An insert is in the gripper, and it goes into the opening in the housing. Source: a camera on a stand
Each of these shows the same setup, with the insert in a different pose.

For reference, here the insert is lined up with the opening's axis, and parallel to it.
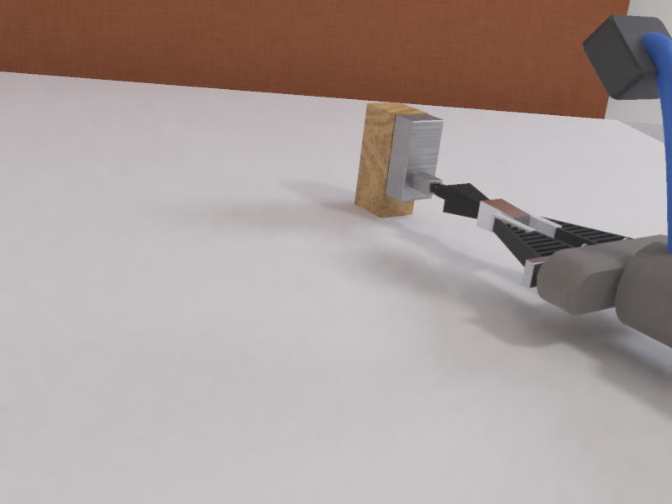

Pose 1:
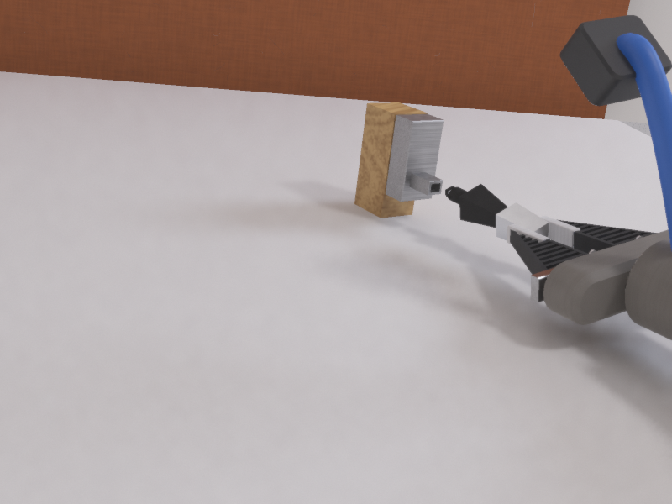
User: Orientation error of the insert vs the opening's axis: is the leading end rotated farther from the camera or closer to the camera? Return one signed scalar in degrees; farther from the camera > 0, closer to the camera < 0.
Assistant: -6
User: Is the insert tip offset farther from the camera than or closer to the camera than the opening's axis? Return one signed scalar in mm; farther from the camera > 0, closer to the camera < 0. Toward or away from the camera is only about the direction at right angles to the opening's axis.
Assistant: 4.4

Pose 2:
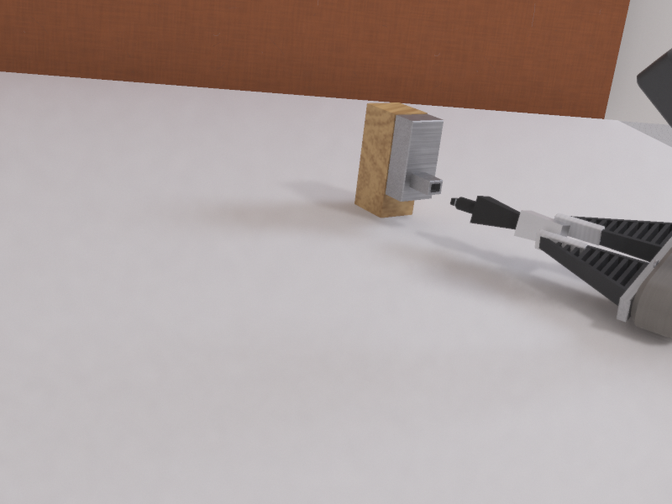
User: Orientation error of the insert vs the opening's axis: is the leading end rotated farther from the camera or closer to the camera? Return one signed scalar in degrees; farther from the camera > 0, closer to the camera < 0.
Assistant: -19
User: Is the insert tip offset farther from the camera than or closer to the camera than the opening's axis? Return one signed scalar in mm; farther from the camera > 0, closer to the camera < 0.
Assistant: 6.9

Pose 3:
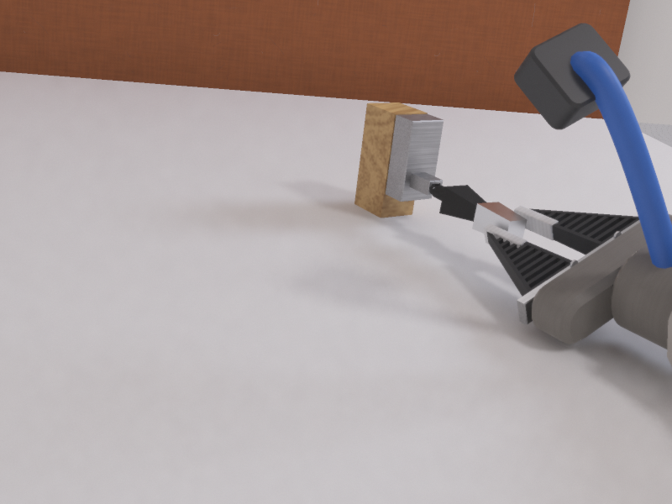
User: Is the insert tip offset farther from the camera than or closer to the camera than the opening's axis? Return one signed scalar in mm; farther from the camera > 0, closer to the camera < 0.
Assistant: -1.5
